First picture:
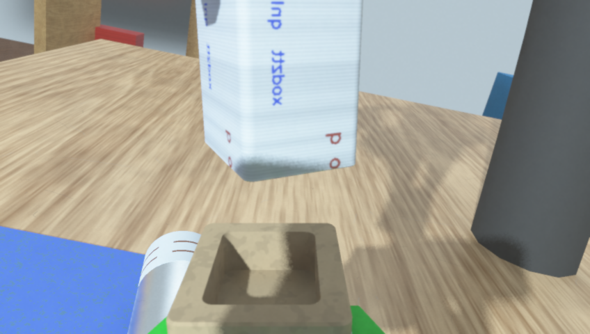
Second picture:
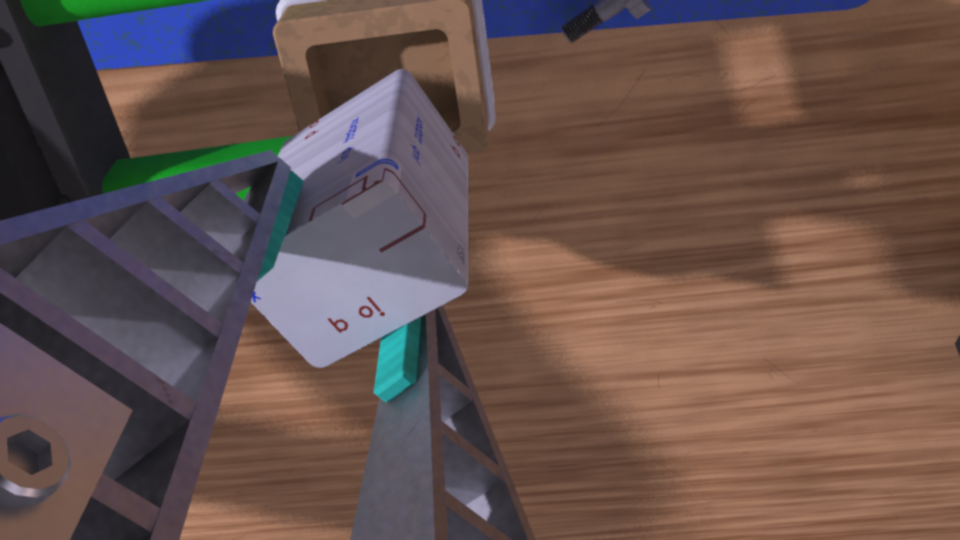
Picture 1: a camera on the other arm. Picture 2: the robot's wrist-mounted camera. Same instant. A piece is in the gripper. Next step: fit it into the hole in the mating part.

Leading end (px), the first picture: [274, 152]
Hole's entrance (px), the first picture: [265, 263]
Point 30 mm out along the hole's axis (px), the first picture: [261, 100]
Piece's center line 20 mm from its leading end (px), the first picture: [272, 26]
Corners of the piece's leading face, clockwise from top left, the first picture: [203, 140], [294, 130], [359, 165], [245, 183]
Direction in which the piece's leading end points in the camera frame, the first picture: [0.00, 0.95, 0.33]
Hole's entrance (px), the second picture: [384, 90]
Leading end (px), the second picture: [375, 152]
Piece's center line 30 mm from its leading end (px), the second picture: [354, 254]
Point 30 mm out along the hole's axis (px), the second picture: [367, 166]
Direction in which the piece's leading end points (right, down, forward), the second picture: [-0.01, -0.55, 0.84]
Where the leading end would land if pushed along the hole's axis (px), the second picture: [386, 100]
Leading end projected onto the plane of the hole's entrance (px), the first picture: [276, 263]
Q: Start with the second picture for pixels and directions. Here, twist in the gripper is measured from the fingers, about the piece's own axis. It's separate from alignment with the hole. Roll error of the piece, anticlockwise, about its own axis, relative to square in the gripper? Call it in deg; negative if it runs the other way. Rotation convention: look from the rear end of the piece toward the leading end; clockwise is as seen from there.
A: -10
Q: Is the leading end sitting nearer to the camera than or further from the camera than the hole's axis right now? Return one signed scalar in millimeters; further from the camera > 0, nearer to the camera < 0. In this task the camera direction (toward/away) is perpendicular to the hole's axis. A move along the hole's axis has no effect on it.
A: +1.8
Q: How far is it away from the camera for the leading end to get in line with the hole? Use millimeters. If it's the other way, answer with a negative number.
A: -1.8
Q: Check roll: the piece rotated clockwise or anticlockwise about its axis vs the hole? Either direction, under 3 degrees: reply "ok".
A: Anticlockwise
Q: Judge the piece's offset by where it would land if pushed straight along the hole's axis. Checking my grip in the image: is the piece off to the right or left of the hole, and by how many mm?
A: Right, 0.7 mm
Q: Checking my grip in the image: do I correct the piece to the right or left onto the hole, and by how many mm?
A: Left, 0.7 mm
